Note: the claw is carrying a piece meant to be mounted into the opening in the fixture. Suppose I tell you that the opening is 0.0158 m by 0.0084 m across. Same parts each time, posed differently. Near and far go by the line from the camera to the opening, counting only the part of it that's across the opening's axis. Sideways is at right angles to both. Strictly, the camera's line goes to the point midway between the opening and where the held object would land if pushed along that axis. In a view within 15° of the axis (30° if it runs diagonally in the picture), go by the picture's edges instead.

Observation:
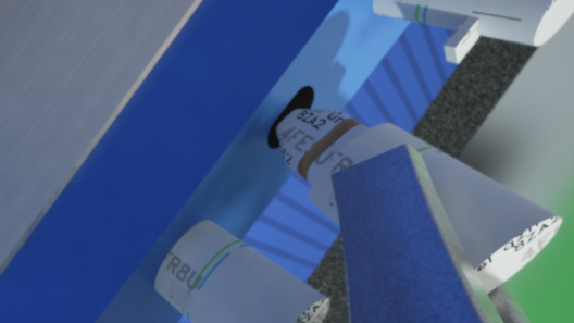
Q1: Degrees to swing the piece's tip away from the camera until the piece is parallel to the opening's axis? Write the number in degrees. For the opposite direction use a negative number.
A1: -8

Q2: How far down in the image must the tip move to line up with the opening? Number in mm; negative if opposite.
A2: -1

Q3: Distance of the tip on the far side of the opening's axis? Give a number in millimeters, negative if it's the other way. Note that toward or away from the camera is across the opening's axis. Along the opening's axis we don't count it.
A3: -2

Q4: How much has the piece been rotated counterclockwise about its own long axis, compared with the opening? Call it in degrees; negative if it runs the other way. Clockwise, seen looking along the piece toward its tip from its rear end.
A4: -2

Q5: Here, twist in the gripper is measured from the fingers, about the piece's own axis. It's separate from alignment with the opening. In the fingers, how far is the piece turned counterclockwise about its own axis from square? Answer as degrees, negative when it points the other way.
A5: -13
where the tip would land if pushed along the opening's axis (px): [285, 120]

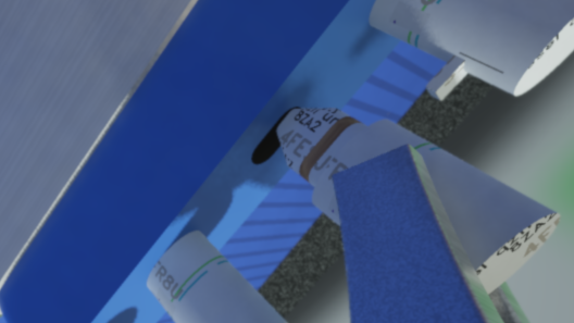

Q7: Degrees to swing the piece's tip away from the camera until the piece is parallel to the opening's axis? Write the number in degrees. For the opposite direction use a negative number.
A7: -10

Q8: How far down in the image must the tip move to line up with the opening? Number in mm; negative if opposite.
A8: 4

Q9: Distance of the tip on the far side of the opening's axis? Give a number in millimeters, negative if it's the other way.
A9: -3

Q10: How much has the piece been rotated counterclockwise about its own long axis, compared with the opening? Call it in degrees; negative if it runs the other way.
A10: 0

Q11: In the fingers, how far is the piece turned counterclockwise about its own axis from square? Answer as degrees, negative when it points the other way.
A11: 0
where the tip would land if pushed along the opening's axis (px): [283, 118]

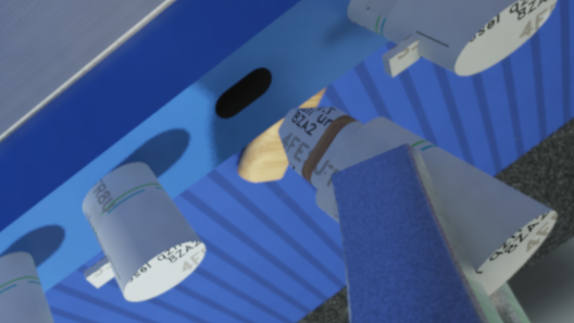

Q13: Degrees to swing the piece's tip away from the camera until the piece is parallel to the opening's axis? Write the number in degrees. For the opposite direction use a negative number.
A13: 1

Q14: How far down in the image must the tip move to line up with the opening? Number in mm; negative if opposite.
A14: 2

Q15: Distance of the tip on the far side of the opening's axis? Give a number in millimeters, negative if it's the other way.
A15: 1

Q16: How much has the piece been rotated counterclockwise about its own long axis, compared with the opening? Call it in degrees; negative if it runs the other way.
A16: 33

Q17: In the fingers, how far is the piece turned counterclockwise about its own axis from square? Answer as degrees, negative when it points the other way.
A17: 13
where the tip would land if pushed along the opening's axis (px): [249, 89]
